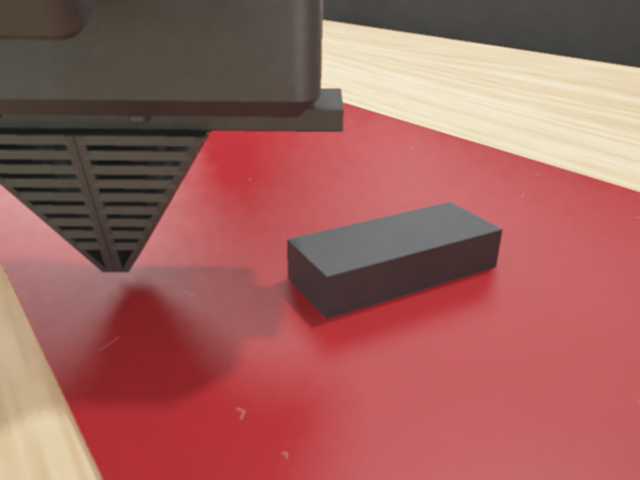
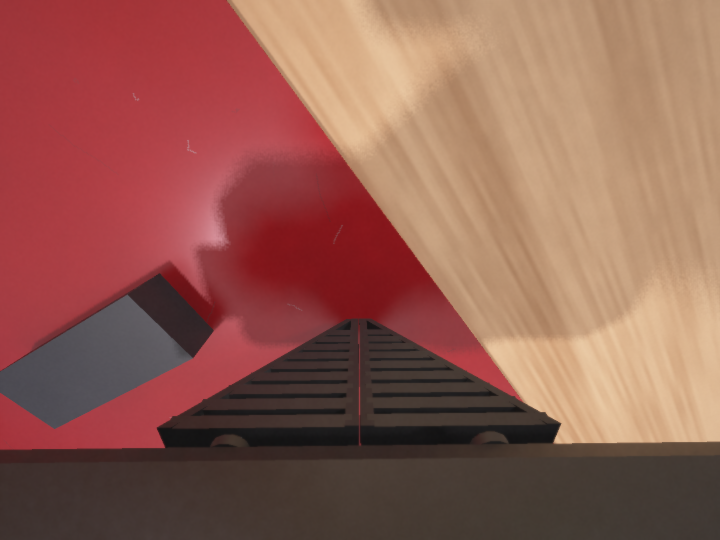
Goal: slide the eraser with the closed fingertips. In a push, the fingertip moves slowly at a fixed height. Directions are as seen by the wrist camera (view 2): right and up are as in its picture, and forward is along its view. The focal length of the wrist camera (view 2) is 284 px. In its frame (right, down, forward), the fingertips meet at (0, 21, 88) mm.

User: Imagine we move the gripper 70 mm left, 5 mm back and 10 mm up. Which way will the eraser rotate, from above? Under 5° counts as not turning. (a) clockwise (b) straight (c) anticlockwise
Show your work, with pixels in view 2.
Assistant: The push goes from (359, 338) to (118, 309).
In view 2, it goes mostly left.
The center of mass is at (104, 354).
The push's line passes above the center of mass.
Pushing left, above the center of mass, turns it counterclockwise.
Answer: c
